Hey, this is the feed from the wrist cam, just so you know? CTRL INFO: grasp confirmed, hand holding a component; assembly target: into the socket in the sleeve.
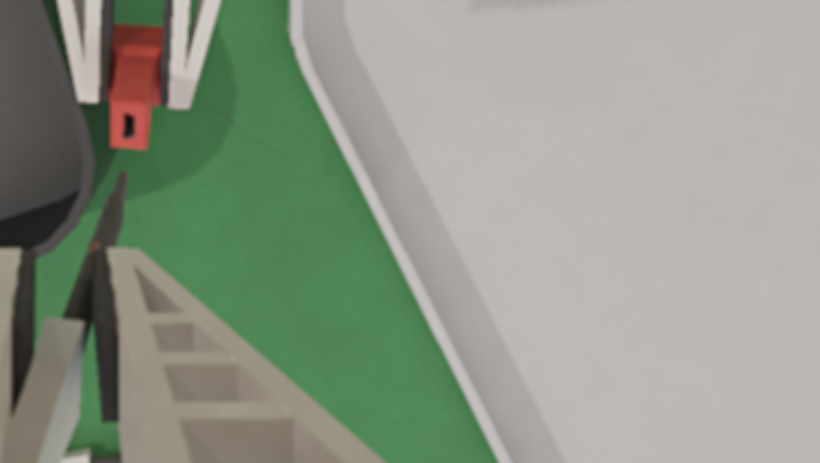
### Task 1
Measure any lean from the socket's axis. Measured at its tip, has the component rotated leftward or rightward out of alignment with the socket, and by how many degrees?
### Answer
Rightward, 4°
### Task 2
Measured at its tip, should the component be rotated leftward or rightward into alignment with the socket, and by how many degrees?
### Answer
Leftward, 4°
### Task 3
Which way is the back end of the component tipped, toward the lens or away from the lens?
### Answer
Toward the lens
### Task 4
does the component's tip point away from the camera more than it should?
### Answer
yes
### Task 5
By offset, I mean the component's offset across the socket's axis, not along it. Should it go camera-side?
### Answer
Yes.
